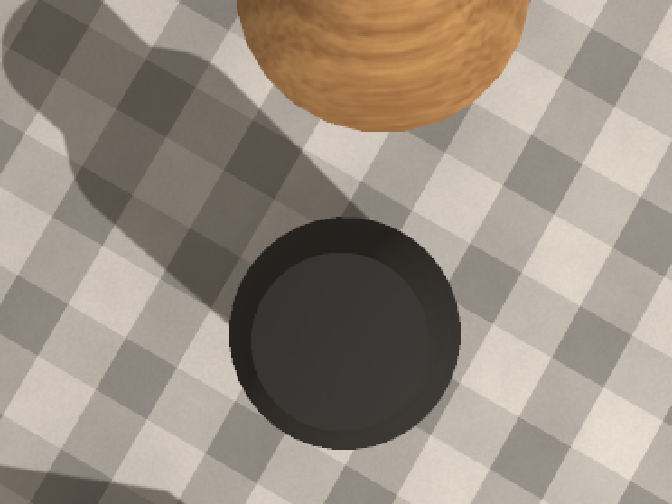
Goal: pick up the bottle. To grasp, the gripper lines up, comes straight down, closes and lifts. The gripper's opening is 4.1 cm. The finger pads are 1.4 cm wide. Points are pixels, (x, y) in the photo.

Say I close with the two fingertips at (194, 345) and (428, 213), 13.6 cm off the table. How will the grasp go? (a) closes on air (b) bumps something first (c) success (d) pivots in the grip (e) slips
a
